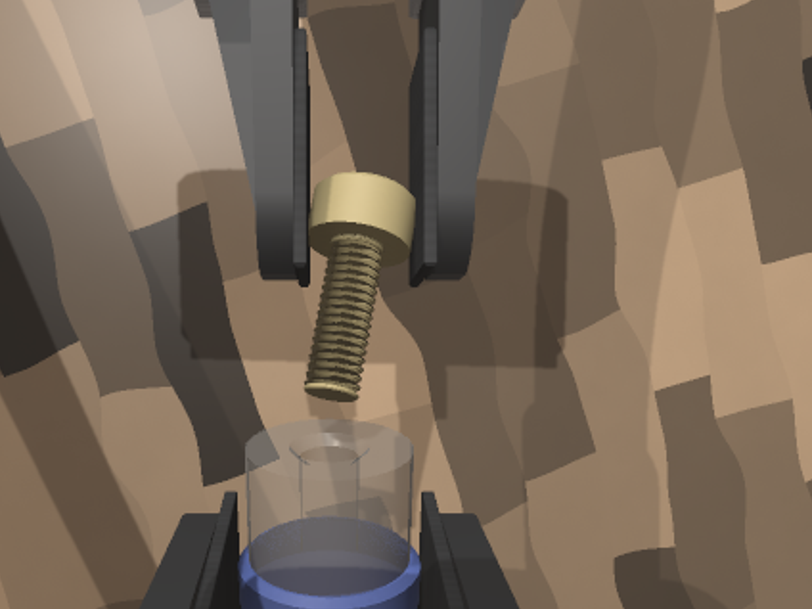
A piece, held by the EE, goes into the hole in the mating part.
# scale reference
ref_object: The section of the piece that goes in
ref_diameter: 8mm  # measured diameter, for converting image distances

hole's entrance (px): (329, 446)
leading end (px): (330, 395)
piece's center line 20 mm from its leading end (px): (354, 260)
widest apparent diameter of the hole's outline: 59 px
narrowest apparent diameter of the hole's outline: 22 px
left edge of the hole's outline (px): (299, 446)
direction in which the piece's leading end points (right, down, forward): [-0.17, 0.96, -0.21]
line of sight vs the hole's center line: 69 deg
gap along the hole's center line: 7.1 mm
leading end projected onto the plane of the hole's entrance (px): (330, 443)
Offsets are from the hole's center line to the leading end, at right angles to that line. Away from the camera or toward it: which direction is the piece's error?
Away from the camera.
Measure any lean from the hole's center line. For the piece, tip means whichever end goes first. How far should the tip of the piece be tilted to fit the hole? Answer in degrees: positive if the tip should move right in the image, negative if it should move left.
+10°
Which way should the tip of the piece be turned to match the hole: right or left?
Right
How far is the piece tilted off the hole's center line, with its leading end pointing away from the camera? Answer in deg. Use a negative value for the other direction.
-31
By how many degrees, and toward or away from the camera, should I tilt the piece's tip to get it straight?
31 degrees, away from the camera.
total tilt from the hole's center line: 32 deg
